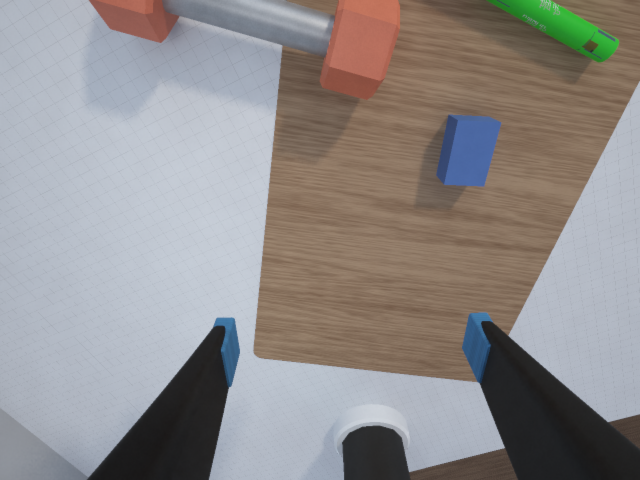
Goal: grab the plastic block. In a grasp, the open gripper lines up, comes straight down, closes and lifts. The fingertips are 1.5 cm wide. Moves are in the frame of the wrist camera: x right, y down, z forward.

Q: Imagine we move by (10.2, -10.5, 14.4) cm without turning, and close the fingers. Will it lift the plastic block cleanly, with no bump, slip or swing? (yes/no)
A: yes

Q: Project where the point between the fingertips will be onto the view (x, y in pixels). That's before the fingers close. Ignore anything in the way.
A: (468, 149)

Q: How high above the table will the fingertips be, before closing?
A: 0.9 cm
